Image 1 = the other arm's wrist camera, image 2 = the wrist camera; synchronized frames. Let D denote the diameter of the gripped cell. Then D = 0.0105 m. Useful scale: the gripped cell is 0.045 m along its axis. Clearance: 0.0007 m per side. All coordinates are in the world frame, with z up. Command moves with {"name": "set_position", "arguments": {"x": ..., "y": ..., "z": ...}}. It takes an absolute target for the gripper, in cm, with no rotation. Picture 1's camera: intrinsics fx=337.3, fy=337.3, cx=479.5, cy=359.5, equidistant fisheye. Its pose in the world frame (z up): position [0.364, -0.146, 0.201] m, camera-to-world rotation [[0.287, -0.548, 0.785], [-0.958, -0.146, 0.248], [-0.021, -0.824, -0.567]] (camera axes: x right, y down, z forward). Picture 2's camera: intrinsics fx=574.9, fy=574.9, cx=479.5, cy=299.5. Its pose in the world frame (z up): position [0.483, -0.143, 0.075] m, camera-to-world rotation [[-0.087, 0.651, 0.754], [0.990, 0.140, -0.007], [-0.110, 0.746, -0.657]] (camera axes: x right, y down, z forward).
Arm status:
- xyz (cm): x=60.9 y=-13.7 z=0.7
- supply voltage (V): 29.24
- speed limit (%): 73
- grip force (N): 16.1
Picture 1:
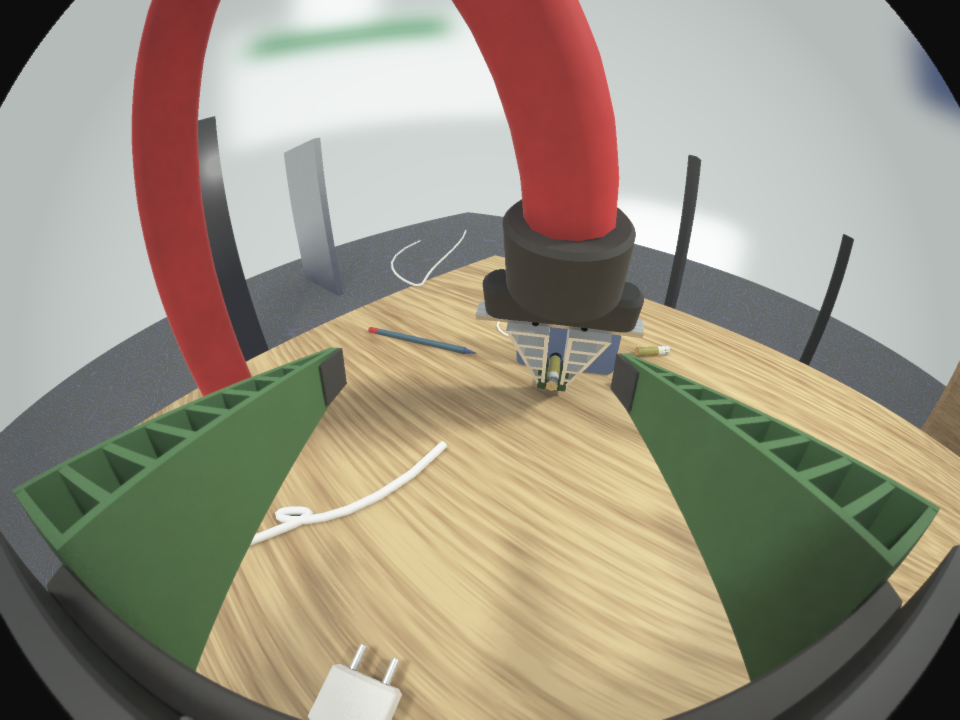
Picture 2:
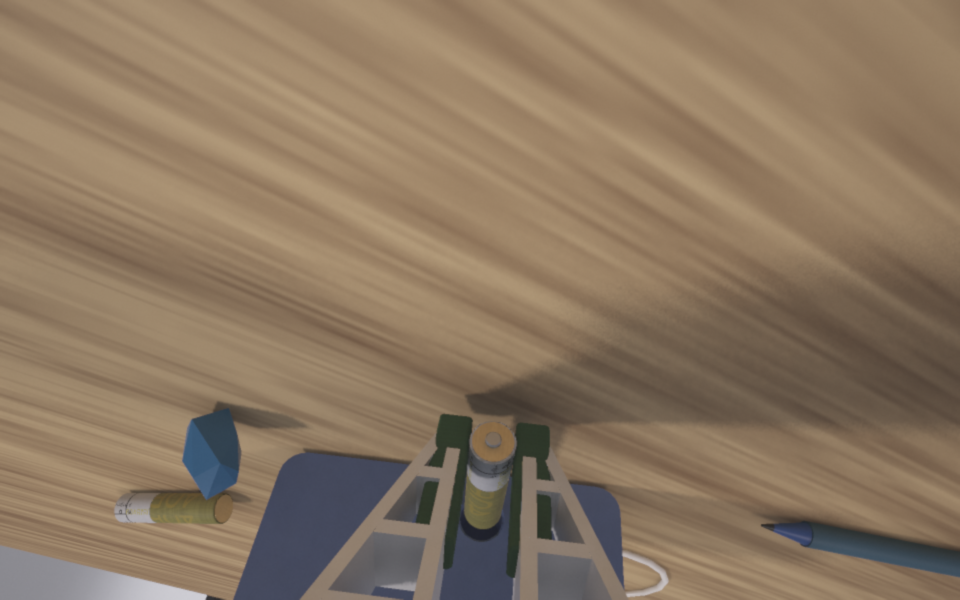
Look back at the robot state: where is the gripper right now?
x=60.9 y=-13.7 z=0.7
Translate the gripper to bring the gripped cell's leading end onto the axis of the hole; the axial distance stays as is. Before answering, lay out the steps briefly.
Now at x=60.9 y=-13.7 z=0.7
Move by x=0.0 y=0.0 z=0.2
x: 60.9 + 0.0 = 60.9
y: -13.7 + 0.0 = -13.7
z: 0.7 + 0.2 = 0.9
Answer: {"name": "set_position", "arguments": {"x": 60.9, "y": -13.7, "z": 0.9}}
